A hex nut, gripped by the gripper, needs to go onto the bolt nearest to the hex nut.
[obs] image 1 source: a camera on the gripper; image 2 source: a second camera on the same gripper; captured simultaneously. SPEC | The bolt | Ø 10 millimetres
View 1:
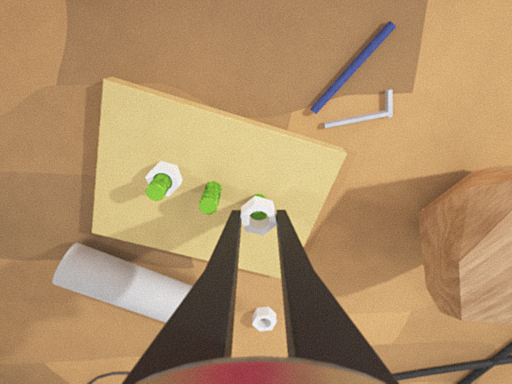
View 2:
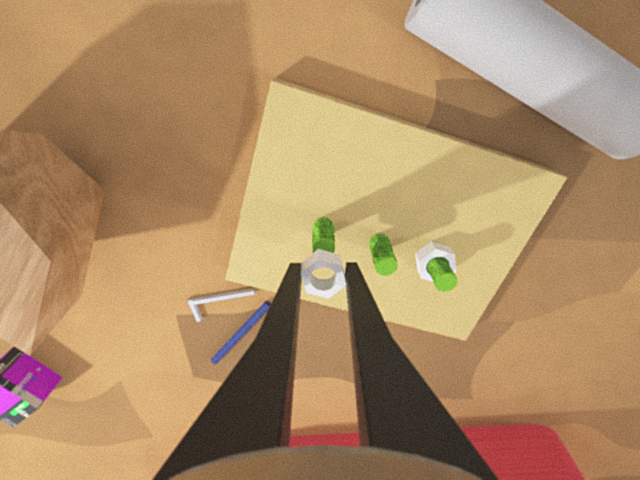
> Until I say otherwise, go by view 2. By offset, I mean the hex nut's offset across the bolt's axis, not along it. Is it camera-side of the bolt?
No.
